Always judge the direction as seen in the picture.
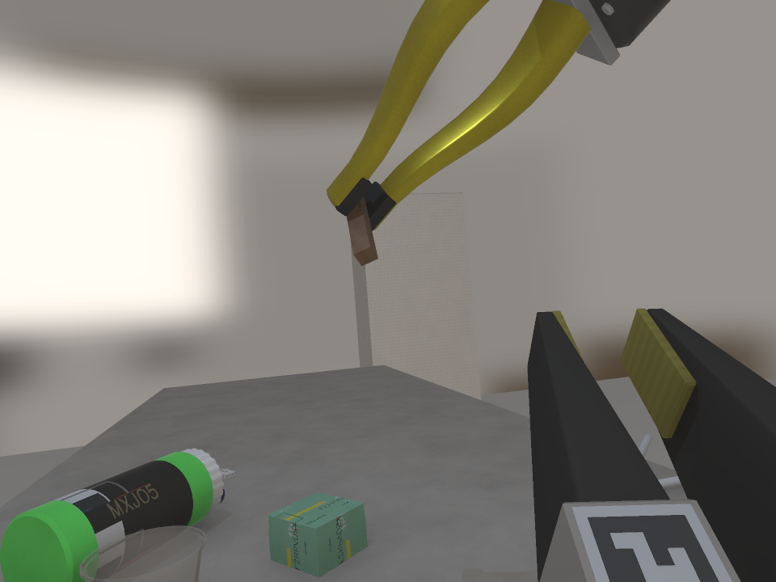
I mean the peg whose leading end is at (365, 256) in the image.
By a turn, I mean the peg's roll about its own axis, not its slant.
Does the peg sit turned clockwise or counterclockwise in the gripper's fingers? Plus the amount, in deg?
clockwise, 19°

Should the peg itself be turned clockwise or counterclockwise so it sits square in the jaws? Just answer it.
counterclockwise
